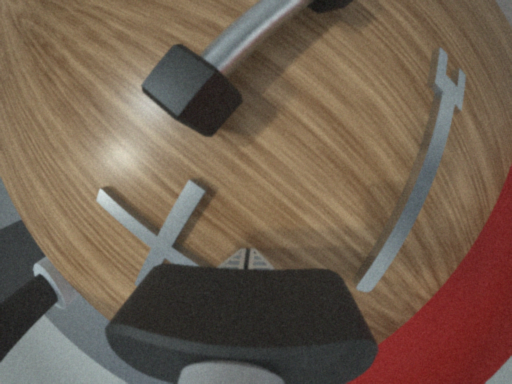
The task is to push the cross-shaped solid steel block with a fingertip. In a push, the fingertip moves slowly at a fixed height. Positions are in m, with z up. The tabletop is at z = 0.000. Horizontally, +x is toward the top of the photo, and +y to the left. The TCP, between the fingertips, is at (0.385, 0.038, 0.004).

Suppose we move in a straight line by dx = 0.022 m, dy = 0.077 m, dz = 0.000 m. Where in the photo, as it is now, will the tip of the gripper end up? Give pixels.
(157, 225)

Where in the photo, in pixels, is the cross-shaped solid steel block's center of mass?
(163, 244)

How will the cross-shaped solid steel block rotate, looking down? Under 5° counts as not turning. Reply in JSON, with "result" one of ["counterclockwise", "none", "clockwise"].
{"result": "counterclockwise"}

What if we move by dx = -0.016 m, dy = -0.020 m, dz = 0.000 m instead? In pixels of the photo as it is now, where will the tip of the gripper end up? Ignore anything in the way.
(272, 269)
